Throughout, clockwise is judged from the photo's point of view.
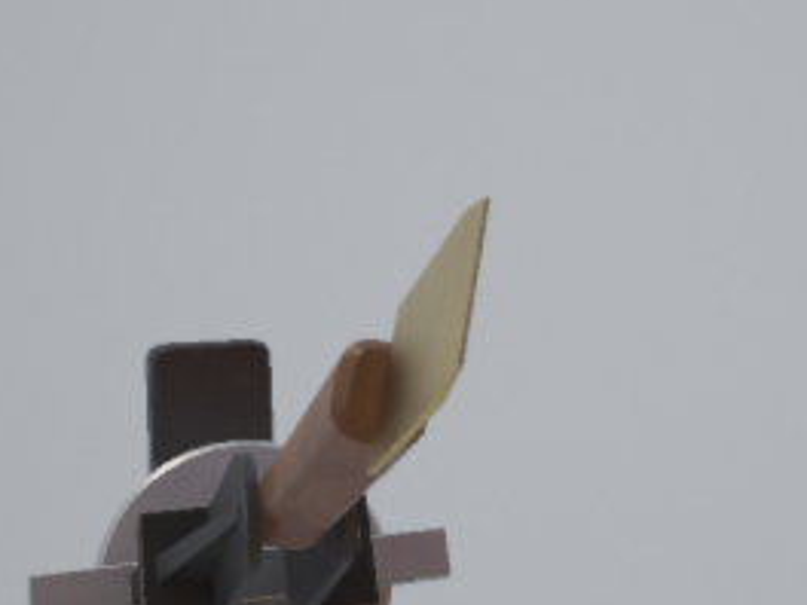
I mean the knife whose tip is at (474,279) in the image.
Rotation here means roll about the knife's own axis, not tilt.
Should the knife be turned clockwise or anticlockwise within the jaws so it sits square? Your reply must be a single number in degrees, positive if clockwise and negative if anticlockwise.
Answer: -17
